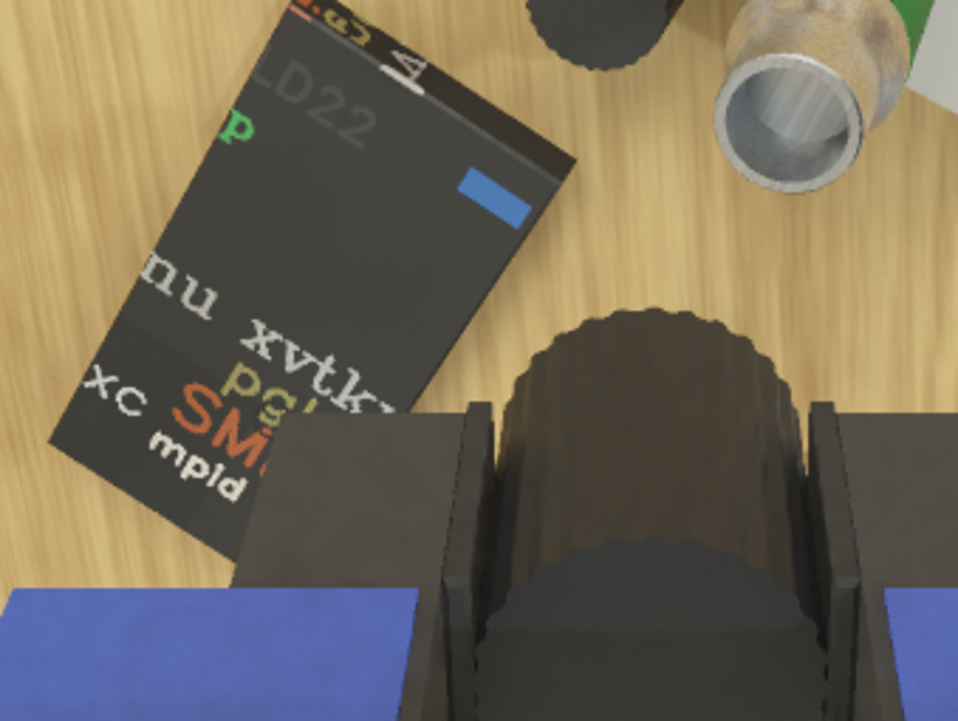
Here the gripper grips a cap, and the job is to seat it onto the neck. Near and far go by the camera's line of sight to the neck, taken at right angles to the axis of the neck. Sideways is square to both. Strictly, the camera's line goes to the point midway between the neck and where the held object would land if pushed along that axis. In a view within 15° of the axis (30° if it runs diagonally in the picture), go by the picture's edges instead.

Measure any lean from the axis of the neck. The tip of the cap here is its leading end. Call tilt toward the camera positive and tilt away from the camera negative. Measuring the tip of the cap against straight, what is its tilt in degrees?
-5.7°

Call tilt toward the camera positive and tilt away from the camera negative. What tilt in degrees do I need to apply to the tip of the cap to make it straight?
+5.7°

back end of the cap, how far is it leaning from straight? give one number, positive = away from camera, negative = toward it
-5.7°

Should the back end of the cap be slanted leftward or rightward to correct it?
It should be slanted leftward.

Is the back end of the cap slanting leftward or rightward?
It slants rightward.

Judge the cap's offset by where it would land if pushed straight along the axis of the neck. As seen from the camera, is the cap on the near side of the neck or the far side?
far
